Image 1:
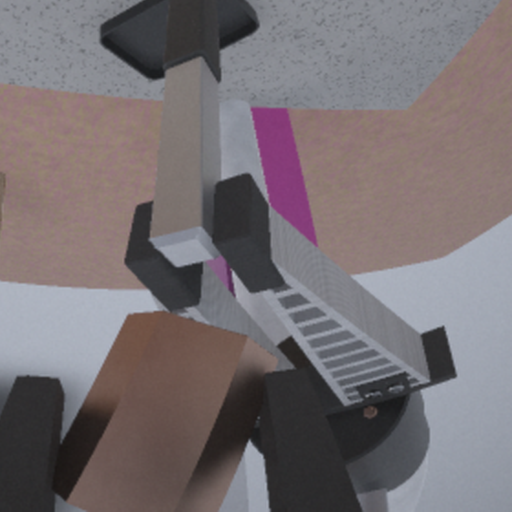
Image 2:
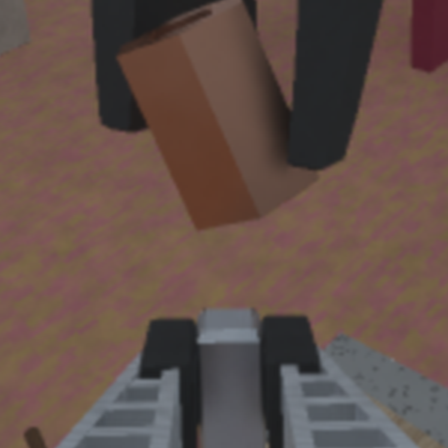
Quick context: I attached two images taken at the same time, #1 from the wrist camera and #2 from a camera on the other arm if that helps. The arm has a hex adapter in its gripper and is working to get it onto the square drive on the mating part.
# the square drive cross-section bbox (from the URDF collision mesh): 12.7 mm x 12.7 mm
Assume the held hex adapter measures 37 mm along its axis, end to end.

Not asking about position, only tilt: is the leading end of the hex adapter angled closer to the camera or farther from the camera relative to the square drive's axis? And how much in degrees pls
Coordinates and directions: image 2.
farther, 3 deg

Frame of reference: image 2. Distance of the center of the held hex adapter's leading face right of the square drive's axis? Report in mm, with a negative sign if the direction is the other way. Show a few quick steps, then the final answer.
Leading end at [255, 193], square drive at [228, 318]
Gap along the axis ≈ 23.8 mm
Pushed straight on, it lands at [259, 309]
Its miss has a component of 31.5 px right
Scale that way ≈ 5.05 px/mm
Offset = 31.5 / 5.05 = 6.2 mm
Answer: 6.2

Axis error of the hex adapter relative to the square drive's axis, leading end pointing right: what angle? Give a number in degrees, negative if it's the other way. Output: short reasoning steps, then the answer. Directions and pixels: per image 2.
Leading end at [255, 193]
30 mm back along its center line: [194, 56]
If it were straight, that would be at [249, 42]
The difference has a component of 56.0 px left
At about 5.18 px/mm, that's 56.0 / 5.18 = 10.8 mm
Its tail end leans asin(10.8 / 30) = 21° that way, so its leading end points right
Answer: 21

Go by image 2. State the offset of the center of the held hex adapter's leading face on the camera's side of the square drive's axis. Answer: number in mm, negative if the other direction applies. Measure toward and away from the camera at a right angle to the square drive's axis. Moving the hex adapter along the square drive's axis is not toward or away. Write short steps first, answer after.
Image 2: leading end at [255, 193], square drive at [228, 318]
Image 1: leading end at [202, 337], square drive at [186, 253]
Let g be the gap along the axis, d the offset away from image 2's camera, and s the offset to the right in image 2
s ≈ 6.2 mm
In image 2 it looks 23.3 mm out along the axis: 0.91 g + 0.41 d - 0.01 s = 23.3
In image 1 it looks 16.5 mm out along the axis: 0.84 g - 0.48 d - 0.24 s = 16.5
Solving: g = 23.8 mm, d = 4.2 mm
Answer: -4.2

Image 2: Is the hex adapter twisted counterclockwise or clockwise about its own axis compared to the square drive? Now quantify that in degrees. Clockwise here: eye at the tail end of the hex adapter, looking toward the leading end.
counterclockwise, 2 deg
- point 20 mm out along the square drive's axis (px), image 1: [181, 333]
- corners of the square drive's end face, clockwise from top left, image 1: [153, 246], [198, 236], [217, 259], [175, 269]
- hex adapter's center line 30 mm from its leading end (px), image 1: [137, 480]
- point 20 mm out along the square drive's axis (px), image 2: [224, 219]
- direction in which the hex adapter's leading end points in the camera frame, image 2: [0.40, 0.91, 0.13]
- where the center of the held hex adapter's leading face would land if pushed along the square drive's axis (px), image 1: [205, 238]

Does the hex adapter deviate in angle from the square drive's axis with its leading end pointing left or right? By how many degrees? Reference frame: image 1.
right, 18 deg

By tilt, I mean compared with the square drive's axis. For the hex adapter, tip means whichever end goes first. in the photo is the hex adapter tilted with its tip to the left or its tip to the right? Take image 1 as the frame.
right
